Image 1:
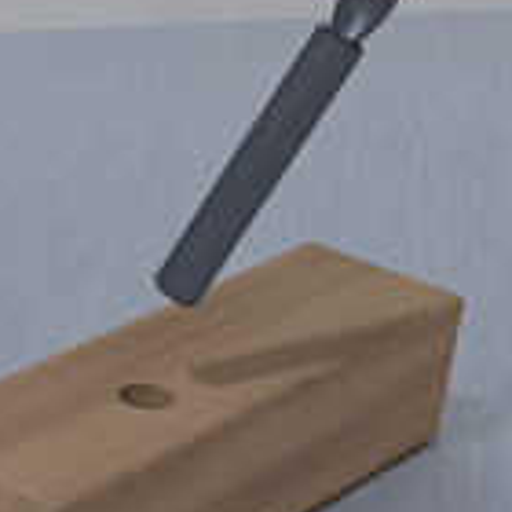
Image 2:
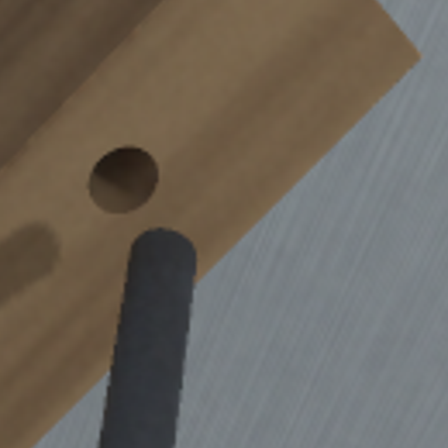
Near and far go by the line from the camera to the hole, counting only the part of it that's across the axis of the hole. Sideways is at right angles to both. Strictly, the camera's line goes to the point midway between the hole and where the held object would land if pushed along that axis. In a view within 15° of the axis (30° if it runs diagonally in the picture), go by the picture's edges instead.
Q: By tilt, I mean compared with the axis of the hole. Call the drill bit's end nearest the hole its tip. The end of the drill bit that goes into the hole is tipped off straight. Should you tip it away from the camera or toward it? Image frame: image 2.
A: toward
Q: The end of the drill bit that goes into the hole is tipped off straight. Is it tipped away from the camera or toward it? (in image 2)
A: away
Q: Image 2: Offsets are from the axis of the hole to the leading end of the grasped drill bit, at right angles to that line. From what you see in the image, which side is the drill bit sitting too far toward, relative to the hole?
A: The left
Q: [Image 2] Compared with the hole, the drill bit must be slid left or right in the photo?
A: Right
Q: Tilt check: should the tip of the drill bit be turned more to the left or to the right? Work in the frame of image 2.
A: left
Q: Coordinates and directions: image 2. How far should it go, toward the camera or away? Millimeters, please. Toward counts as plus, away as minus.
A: -1 mm
